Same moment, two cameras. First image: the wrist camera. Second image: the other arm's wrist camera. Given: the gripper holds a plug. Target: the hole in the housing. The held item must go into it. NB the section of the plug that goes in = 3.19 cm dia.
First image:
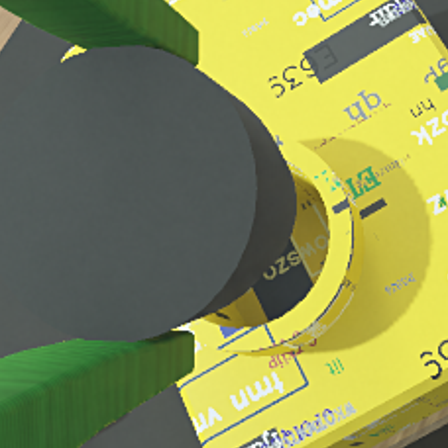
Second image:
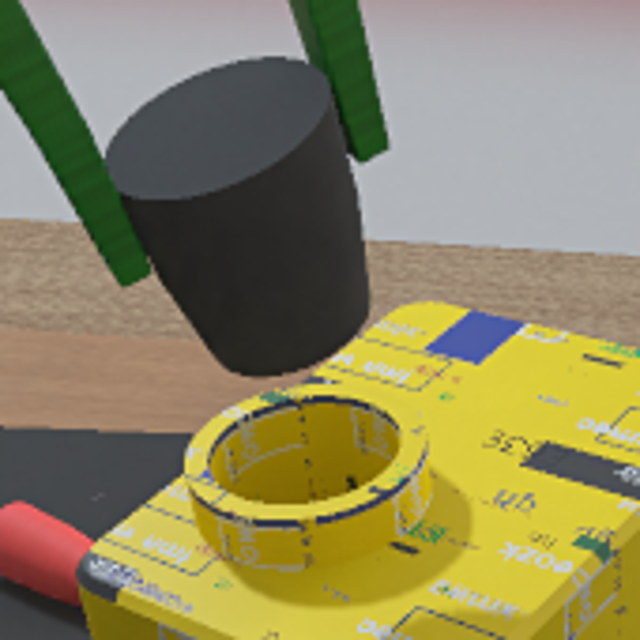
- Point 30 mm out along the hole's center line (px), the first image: [175, 196]
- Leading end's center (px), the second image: [290, 322]
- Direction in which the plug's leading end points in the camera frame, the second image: [0.37, 0.68, 0.63]
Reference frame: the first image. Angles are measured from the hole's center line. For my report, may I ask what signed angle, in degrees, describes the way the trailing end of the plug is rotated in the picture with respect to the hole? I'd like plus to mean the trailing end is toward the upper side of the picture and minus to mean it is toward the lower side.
-12°
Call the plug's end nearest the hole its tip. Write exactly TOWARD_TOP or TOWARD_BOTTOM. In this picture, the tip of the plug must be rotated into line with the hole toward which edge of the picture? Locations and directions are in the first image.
TOWARD_BOTTOM
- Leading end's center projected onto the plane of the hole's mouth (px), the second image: [312, 463]
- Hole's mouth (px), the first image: [243, 237]
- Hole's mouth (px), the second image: [303, 448]
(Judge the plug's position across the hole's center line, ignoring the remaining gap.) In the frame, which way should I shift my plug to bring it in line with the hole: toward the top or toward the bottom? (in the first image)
top
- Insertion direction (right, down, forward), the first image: [0.33, 0.32, 0.89]
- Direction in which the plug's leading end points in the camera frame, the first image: [0.28, 0.13, 0.95]
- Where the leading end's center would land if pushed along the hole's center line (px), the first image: [268, 239]
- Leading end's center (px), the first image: [214, 204]
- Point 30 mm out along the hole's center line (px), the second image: [278, 287]
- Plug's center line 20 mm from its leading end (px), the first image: [165, 197]
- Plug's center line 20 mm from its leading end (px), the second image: [249, 217]
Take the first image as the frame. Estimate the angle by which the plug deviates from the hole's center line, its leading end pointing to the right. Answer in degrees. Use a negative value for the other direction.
-3
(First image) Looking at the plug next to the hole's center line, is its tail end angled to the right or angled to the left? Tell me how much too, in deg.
3° right
